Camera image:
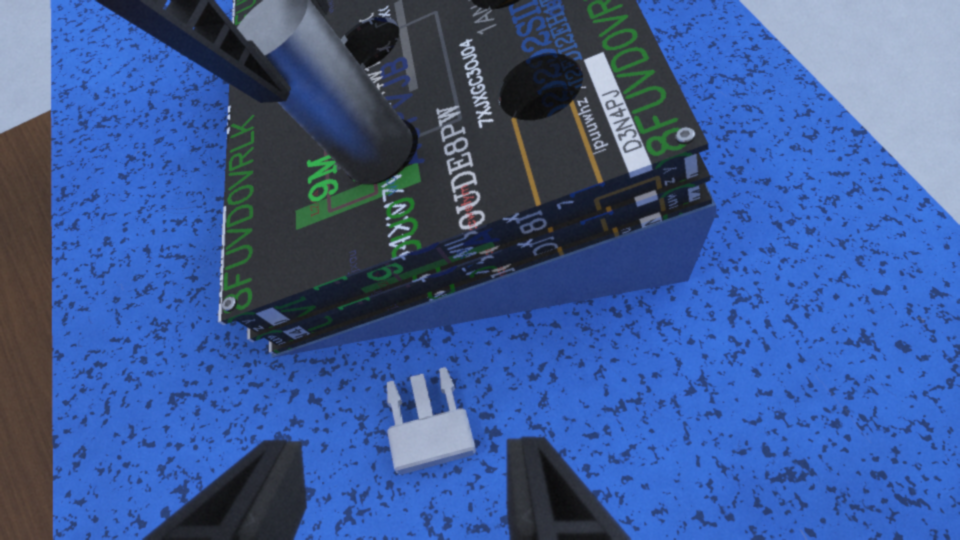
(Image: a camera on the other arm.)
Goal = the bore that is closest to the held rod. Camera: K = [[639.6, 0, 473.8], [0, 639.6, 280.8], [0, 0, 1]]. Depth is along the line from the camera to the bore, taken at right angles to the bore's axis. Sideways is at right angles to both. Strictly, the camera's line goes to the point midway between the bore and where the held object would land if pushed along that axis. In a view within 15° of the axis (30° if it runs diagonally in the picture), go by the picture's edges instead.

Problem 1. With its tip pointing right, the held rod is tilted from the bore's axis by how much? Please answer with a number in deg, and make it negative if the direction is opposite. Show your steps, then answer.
Tip at (379, 152)
50 mm back along its center line: (299, 60)
If it were straight, that would be at (308, 58)
The difference has a component of 8.6 px left
At about 3.03 px/mm, that's 8.6 / 3.03 = 2.8 mm
Its back end leans asin(2.8 / 50) = 3° that way, so its tip points right
So: 3
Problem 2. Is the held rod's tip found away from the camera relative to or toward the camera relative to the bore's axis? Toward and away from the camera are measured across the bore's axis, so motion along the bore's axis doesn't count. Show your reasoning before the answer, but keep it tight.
Tip at (379, 152), bore at (380, 150)
Gap along the axis ≈ 1.3 mm
Pushed straight in, it lands at (380, 154)
Its miss has a component of 3.5 px toward the camera
Scale that way ≈ 1.73 px/mm
Offset = 3.5 / 1.73 = 2.0 mm
So: Toward
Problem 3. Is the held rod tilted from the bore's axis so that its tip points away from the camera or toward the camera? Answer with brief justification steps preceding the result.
If it were straight, the held rod would be seen about 48° from end-on
It's seen about 52° from end-on
Its back end leans 52 - 48 = 4° away from the camera, so its tip points toward the camera
So: Toward
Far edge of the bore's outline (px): (364, 128)
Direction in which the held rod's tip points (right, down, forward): [0.41, 0.45, 0.79]
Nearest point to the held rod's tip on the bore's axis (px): (378, 148)
